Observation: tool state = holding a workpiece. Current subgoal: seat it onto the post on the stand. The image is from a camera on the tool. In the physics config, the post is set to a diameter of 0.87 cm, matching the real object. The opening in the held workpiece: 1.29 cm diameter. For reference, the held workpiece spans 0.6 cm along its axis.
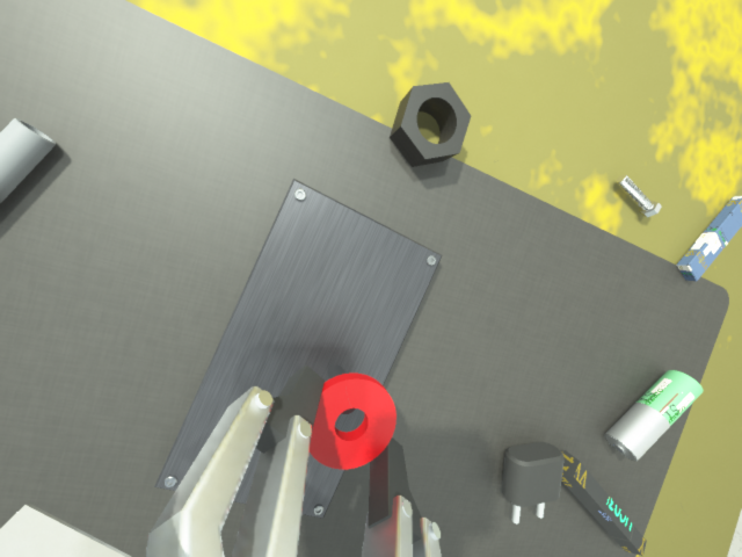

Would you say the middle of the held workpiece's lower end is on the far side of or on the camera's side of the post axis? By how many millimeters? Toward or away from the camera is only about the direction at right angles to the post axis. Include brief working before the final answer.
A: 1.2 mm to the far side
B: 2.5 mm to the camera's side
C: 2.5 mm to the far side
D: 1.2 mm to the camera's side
Leading end at (348, 416), post at (347, 404)
Gap along the axis ≈ 4.2 mm
Pushed straight on, it lands at (346, 410)
Its miss has a component of 5.6 px away from the camera
Scale that way ≈ 2.24 px/mm
Offset = 5.6 / 2.24 = 2.5 mm
Answer: C

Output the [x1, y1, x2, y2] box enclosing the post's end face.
[336, 394, 357, 414]

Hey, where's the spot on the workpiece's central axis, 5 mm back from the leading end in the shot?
(351, 423)

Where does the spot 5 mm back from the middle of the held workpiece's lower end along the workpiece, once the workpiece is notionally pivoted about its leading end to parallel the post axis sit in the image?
(351, 423)

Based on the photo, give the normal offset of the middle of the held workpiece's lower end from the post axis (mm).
2.7
